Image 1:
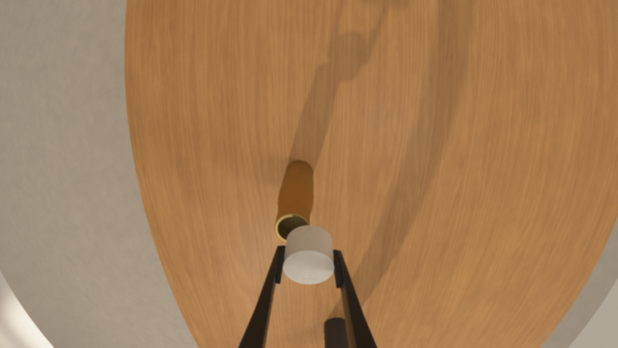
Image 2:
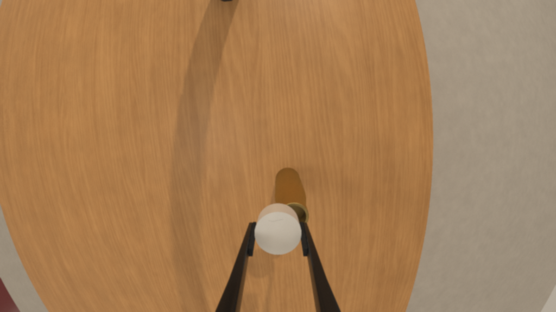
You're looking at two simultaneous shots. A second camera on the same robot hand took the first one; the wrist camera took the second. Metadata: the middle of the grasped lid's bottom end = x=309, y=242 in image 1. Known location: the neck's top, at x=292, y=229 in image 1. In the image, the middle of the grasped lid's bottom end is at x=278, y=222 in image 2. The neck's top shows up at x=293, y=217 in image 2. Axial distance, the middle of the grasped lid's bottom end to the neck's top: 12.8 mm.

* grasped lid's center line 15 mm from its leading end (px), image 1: x=308, y=258
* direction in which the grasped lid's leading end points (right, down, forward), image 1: [0.02, -0.45, 0.89]
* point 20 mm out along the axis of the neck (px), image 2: x=295, y=228
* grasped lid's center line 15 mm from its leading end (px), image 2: x=278, y=229
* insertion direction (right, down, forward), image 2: [0.00, -0.16, 0.99]
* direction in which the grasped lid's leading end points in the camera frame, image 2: [0.00, -0.03, 1.00]
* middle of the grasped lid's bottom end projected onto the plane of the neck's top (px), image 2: x=278, y=216
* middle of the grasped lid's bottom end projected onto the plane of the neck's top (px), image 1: x=309, y=232

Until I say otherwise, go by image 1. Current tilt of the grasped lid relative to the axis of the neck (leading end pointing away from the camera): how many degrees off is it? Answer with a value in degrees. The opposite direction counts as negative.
-7.2

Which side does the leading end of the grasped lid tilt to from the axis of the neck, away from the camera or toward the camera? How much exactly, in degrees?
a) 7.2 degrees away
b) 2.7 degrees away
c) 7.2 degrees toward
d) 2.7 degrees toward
c

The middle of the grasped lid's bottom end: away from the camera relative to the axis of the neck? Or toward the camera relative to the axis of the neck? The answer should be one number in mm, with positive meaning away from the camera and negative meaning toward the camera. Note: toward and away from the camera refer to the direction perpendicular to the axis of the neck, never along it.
2
